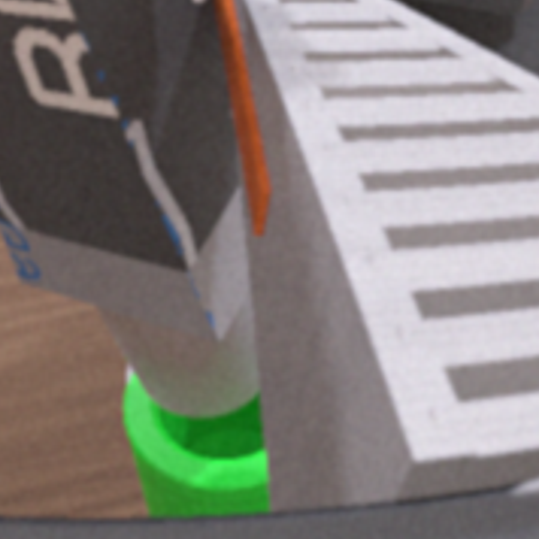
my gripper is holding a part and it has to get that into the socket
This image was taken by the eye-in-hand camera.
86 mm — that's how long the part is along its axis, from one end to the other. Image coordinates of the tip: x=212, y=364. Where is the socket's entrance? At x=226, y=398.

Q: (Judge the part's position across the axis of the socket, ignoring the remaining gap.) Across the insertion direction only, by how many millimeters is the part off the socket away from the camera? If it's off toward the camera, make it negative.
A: -2.1 mm
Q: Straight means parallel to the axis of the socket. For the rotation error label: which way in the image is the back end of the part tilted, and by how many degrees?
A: Left, 11°
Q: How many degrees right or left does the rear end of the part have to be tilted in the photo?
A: 11° right.
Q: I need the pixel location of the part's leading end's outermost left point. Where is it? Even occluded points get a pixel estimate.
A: x=152, y=377
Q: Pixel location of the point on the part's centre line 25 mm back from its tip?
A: x=148, y=228
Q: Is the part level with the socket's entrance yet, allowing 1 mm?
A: No
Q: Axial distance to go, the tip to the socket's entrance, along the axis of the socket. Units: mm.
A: 11.3 mm
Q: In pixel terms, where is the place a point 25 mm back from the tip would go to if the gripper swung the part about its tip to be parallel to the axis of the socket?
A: x=194, y=221
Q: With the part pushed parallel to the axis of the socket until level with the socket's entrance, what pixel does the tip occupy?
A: x=218, y=413
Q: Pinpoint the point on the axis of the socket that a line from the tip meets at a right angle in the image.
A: x=221, y=348
